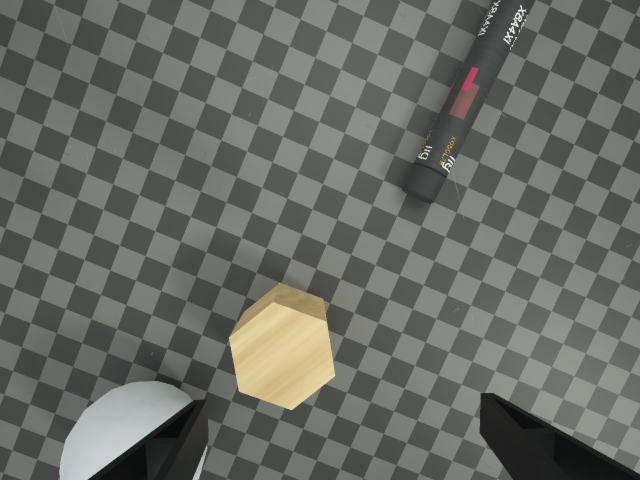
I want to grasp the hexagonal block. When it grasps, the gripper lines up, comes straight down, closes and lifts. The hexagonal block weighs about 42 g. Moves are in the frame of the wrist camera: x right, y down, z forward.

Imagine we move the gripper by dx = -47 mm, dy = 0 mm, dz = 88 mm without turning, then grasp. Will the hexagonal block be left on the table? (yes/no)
yes

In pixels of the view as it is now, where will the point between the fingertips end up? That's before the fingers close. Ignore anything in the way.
(244, 342)

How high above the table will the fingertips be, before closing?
12 mm
